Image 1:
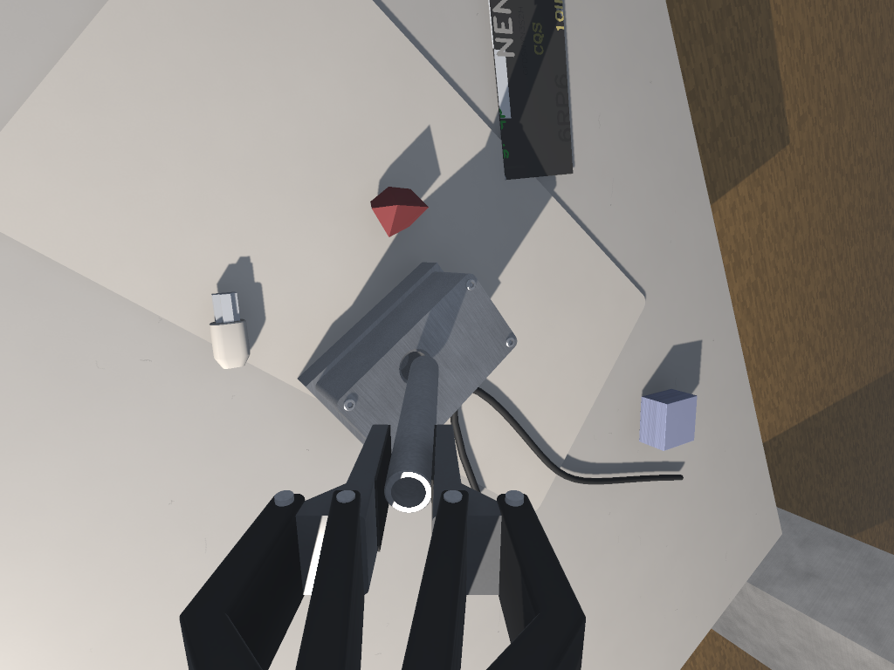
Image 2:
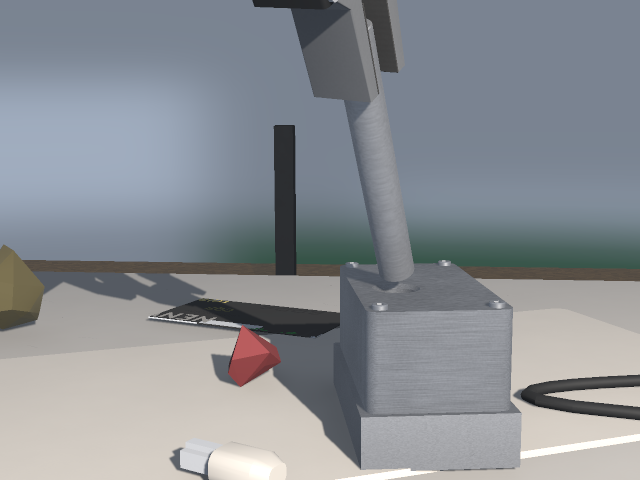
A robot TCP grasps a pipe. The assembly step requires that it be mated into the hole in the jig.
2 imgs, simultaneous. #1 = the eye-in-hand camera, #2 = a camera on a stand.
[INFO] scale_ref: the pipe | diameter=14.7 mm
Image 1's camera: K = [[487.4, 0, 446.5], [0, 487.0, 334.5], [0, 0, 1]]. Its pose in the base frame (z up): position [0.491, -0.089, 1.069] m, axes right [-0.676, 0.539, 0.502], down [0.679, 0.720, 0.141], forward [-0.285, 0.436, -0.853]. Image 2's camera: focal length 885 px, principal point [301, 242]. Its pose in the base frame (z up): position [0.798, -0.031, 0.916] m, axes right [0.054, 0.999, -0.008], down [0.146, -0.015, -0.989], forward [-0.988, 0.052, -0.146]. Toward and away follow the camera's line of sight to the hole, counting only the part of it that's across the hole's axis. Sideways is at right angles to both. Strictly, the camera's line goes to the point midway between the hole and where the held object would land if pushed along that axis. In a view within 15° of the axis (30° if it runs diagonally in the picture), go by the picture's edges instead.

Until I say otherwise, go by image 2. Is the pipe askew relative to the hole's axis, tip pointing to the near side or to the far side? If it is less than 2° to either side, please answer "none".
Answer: Far side
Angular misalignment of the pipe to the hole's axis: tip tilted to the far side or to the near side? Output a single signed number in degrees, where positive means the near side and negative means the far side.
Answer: -29.6
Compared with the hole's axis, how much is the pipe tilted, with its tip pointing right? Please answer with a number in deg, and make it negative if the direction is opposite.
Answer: 8.5
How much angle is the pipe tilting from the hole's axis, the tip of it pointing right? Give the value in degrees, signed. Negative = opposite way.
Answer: 8.5
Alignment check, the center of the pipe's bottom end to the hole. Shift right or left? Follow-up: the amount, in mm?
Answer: 0.2 mm left
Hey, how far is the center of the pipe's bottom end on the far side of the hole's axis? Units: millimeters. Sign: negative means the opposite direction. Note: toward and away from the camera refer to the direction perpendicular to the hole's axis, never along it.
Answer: 1.1
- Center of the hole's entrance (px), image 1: [416, 367]
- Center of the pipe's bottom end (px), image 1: [424, 369]
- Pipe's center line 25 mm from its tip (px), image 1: [422, 387]
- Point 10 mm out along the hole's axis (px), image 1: [425, 371]
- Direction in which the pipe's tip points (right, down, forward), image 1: [0.00, -0.27, 0.96]
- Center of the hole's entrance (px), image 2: [396, 288]
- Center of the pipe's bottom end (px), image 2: [396, 270]
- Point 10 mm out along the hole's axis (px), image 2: [396, 264]
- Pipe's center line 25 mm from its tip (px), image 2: [387, 222]
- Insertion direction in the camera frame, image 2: [0.01, 0.99, 0.15]
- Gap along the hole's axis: 7.3 mm
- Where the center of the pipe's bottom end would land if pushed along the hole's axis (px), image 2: [396, 287]
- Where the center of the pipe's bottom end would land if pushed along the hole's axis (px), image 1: [418, 366]
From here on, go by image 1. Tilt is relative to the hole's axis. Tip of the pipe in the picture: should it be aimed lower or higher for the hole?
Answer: lower
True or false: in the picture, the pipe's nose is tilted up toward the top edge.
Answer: True
